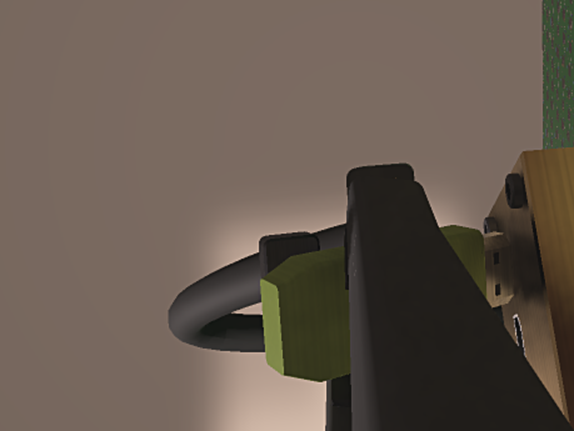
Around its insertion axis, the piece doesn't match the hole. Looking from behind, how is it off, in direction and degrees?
Clockwise by 25.9°
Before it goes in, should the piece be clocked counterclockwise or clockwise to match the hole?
counterclockwise
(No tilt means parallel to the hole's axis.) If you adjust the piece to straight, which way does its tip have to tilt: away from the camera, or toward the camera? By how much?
Toward the camera, 30.6 degrees
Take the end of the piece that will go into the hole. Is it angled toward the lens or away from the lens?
Away from the lens
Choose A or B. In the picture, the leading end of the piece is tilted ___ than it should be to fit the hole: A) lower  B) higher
B
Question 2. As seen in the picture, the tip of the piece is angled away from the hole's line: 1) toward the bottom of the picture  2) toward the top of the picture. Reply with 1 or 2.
2
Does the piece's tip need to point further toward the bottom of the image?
Yes
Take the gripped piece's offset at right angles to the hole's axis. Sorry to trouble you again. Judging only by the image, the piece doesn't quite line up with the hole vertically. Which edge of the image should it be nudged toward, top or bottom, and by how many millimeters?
Bottom, 16.7 mm
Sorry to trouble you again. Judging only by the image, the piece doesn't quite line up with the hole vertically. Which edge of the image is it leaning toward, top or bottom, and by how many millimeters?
Top, 16.7 mm
